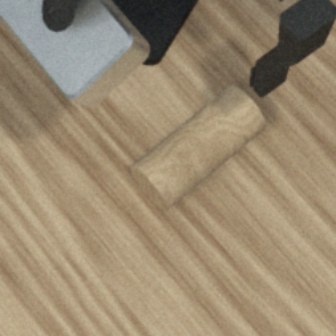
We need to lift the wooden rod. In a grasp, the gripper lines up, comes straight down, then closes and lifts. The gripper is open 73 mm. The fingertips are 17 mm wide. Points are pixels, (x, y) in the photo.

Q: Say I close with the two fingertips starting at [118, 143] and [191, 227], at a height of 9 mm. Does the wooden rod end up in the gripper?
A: Yes.
